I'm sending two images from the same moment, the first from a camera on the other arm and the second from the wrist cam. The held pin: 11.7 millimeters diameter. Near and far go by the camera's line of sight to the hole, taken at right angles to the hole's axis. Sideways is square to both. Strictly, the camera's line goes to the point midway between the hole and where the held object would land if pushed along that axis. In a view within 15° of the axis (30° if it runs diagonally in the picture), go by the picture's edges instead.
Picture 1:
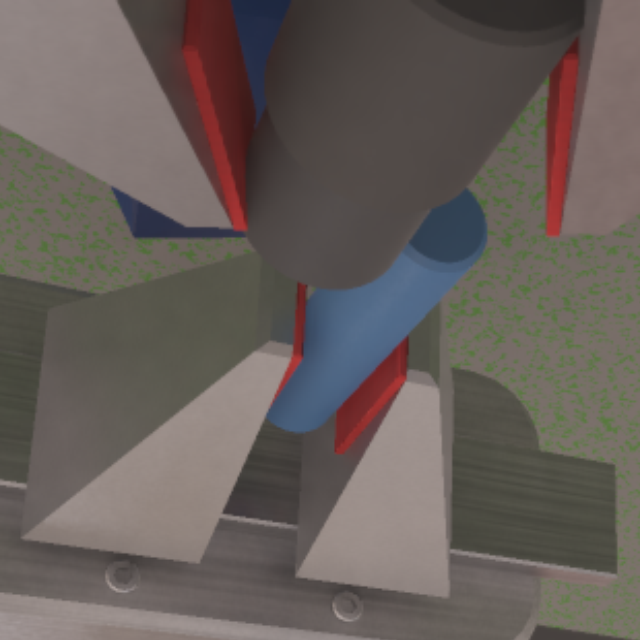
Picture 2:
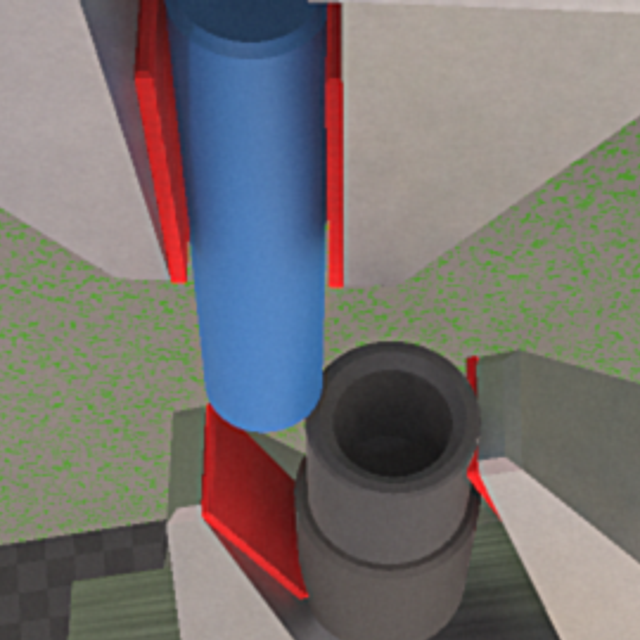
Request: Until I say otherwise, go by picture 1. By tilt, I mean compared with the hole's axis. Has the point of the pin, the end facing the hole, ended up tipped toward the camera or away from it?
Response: Toward the camera
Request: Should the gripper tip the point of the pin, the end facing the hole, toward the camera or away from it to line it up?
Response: Away from it
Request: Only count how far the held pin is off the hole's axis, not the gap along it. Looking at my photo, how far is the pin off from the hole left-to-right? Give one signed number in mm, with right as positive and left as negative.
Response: +10.4 mm
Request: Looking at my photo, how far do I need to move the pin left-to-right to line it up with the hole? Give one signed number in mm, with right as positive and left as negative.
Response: -10.4 mm
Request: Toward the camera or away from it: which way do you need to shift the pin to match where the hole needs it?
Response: Toward
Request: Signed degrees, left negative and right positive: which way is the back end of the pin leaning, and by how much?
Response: -2°
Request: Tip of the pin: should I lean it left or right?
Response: Left.
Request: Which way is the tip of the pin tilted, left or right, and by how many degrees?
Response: Right, 2 degrees
